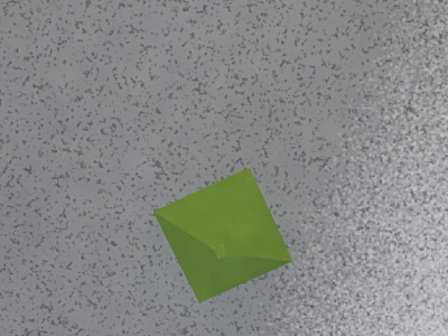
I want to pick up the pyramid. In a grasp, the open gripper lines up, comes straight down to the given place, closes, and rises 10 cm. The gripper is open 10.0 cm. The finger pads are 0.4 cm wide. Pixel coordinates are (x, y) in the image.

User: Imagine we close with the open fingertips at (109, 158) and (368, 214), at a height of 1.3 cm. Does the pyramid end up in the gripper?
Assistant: No
